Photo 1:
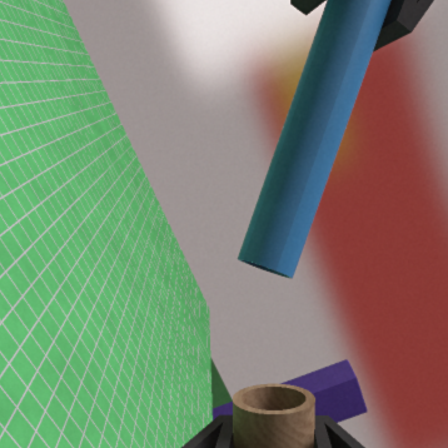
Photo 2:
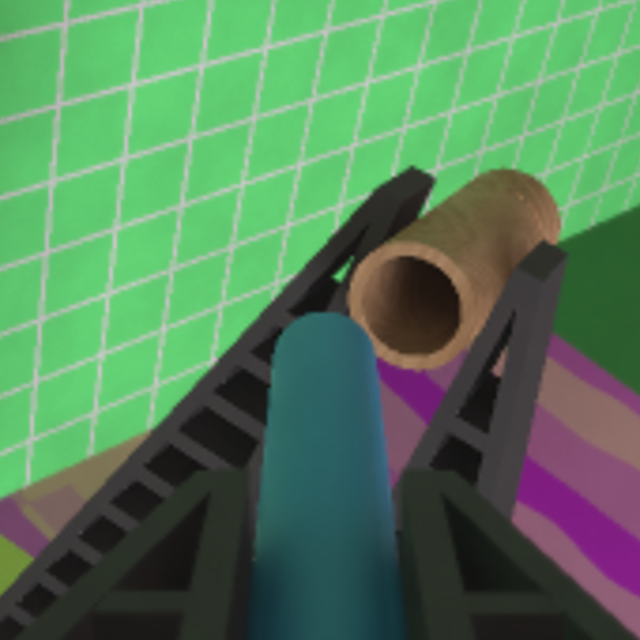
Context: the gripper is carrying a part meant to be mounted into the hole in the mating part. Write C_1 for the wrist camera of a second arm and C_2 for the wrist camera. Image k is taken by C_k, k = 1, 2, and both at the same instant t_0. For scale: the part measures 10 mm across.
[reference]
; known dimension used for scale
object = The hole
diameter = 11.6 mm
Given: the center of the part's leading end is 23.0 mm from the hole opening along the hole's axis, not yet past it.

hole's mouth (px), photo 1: x=273, y=397
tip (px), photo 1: x=264, y=268
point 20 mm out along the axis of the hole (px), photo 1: x=274, y=287
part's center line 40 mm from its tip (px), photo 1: x=345, y=40
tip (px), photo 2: x=324, y=361
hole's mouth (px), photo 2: x=411, y=306
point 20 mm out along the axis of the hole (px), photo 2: x=347, y=363
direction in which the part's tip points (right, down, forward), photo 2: [0.05, -0.22, 0.97]
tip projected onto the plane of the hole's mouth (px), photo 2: x=400, y=295
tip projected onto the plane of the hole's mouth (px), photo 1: x=265, y=396
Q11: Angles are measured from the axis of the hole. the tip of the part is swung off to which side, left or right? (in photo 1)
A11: left
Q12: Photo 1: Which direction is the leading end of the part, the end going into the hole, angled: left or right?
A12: left
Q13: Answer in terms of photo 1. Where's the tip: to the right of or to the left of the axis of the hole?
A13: left
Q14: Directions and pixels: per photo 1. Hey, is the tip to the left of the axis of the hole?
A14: yes
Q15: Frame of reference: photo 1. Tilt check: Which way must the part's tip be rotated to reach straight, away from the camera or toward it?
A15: The tip must be rotated 10.1° away from the camera.
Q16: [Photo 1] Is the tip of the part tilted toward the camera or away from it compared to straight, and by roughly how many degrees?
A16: Toward the camera, 10.1°
